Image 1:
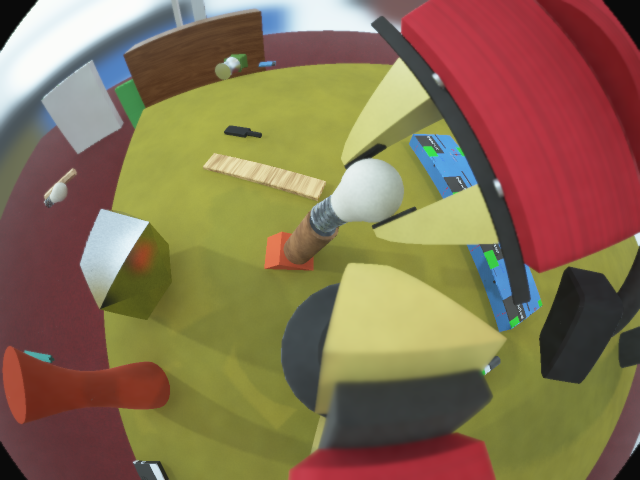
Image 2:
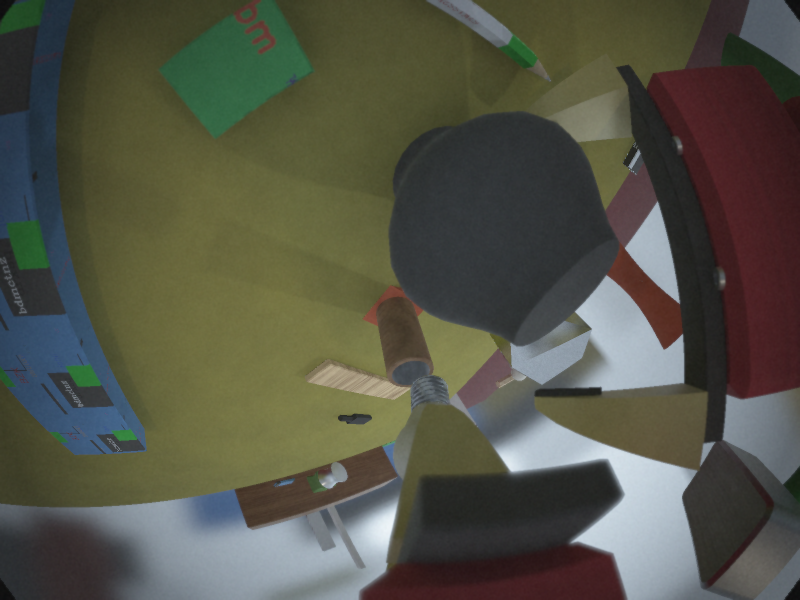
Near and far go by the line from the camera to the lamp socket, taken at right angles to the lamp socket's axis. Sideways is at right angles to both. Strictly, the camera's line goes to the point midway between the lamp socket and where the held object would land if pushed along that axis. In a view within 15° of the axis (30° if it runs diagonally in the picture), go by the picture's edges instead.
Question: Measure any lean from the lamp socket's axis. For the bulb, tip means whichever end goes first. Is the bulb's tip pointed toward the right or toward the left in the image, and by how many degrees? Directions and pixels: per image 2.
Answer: Toward the right, 8°

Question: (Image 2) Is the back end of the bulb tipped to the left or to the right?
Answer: left

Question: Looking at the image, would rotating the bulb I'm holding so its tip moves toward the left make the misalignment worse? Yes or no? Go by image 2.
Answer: No

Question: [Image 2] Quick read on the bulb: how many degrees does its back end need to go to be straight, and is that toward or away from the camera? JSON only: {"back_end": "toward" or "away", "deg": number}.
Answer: {"back_end": "away", "deg": 13}

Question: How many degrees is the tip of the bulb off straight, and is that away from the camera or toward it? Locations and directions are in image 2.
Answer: 13°, away from the camera

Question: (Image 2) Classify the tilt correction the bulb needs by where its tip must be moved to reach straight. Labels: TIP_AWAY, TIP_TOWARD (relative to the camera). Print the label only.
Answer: TIP_TOWARD

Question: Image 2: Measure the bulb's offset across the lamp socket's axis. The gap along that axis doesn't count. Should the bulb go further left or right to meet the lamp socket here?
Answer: left

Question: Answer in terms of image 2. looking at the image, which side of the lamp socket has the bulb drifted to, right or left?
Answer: right

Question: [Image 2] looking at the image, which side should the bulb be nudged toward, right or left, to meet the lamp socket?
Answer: left

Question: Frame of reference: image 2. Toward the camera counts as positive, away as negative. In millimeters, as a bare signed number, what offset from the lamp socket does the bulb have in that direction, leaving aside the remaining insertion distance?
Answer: -1.5

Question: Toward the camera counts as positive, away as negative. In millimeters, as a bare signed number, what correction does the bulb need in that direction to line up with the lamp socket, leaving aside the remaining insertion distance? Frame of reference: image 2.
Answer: 1.5
